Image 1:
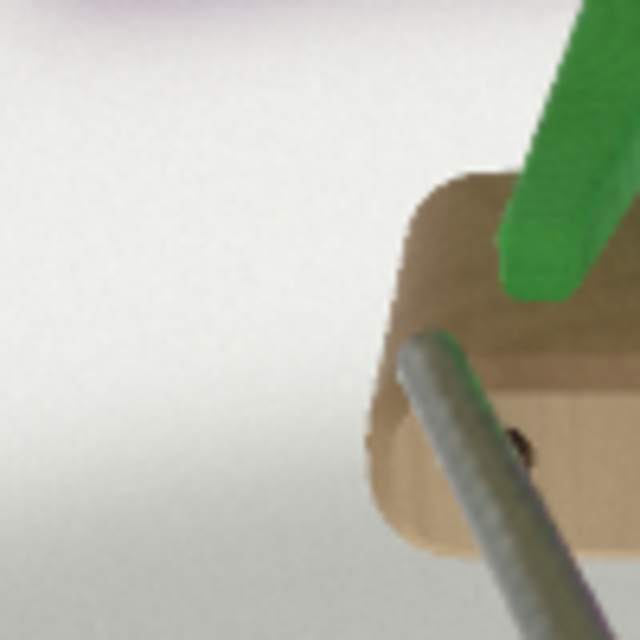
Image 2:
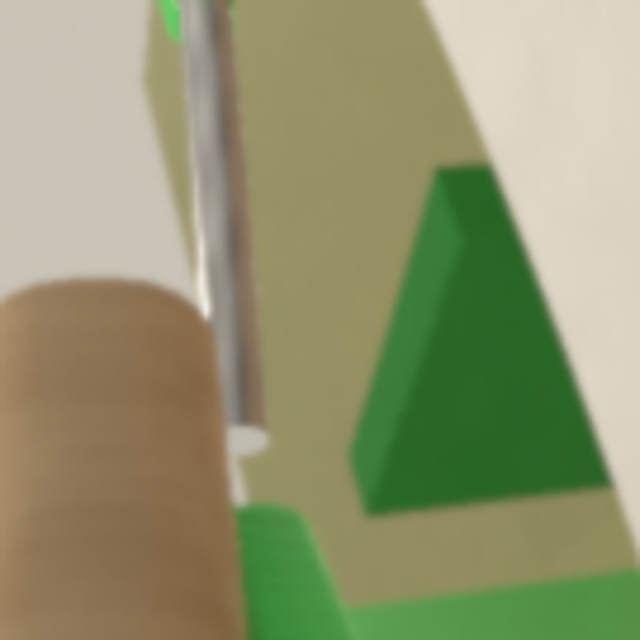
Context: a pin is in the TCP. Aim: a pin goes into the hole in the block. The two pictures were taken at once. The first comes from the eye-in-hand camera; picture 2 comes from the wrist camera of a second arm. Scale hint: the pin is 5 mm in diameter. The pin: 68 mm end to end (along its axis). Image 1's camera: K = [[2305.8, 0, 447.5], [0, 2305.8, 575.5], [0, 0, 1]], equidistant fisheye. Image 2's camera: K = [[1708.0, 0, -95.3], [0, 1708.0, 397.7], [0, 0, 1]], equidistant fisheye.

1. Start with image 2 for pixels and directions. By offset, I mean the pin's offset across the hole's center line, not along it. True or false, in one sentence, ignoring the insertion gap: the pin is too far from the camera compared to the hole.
True, it is too far from the camera.
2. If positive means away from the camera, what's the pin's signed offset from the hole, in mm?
+5 mm
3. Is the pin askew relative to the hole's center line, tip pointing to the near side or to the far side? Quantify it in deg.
far side, 16 degrees
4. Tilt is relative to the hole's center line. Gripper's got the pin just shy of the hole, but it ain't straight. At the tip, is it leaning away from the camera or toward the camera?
Away
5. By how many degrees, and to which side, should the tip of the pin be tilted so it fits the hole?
2° to the right
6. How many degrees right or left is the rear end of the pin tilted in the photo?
2° right.
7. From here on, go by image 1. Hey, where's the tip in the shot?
[429, 361]
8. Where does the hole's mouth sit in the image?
[499, 456]
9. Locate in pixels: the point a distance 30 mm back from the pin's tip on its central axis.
[535, 571]
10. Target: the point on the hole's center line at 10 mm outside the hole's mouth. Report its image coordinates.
[493, 524]
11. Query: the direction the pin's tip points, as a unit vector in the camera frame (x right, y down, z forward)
[-0.22, -0.51, 0.83]
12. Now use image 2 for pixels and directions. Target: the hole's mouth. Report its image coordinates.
[111, 445]
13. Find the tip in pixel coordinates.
[237, 441]
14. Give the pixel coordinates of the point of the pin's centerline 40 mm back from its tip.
[210, 66]
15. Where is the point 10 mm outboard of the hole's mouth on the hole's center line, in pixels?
[107, 358]
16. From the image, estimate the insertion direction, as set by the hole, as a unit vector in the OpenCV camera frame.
[-0.06, 0.69, -0.72]
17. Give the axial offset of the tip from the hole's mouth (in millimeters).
5 mm
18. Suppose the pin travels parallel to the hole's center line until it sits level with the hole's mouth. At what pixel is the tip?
[242, 483]
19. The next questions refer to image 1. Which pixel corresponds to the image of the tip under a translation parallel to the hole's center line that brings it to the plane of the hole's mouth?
[434, 332]
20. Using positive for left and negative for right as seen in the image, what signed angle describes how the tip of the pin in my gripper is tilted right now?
16°
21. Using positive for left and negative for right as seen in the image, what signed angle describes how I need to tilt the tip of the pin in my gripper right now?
-16°
